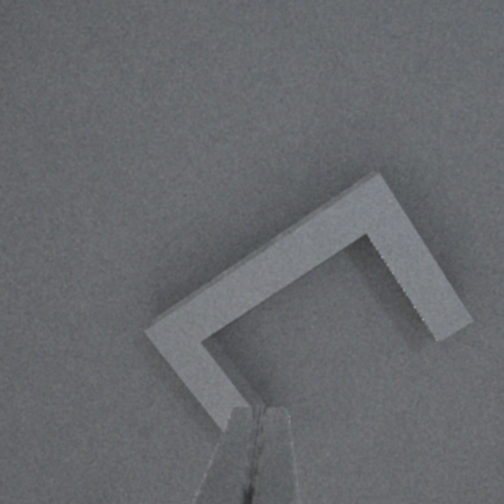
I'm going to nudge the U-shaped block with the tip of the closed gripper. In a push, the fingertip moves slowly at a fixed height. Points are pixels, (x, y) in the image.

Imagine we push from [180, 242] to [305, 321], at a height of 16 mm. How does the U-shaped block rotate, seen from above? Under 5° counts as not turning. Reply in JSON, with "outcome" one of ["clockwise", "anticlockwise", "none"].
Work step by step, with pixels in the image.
In the image, it goes mostly right.
The center of mass is at [294, 301].
The push's line passes below the center of mass.
Pushing right, below the center of mass, turns it counterclockwise.
Answer: {"outcome": "anticlockwise"}
